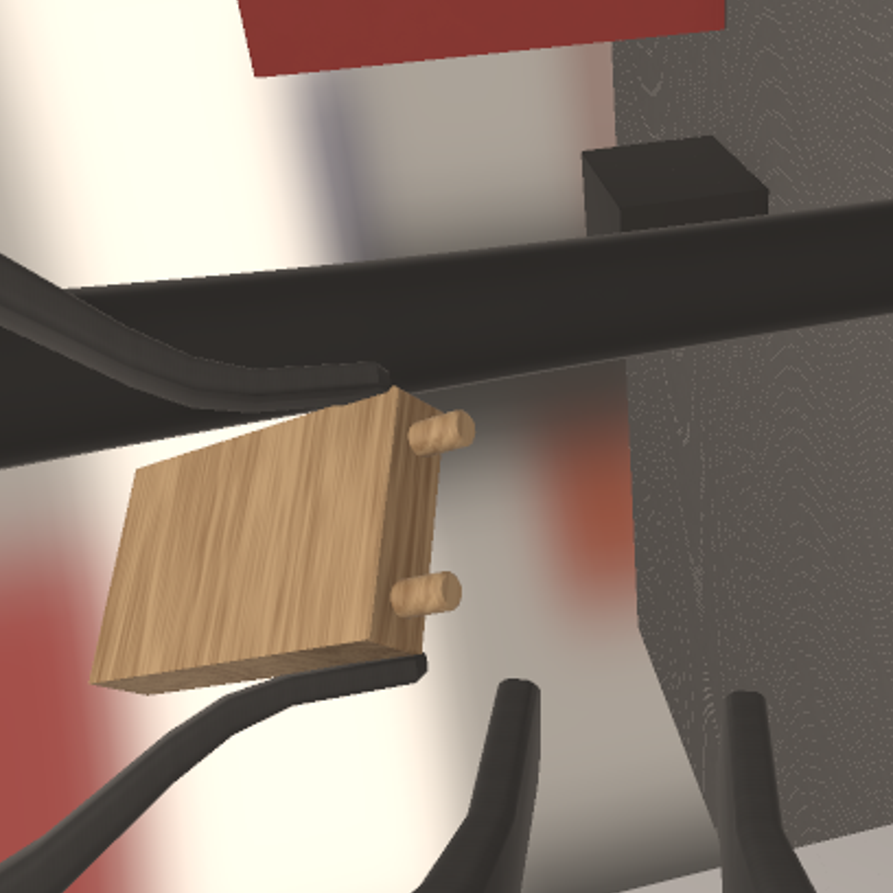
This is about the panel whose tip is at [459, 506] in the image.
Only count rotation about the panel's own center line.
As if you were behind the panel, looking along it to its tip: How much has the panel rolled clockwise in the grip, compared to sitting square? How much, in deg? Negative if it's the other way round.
-19
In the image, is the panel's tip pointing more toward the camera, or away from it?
Toward
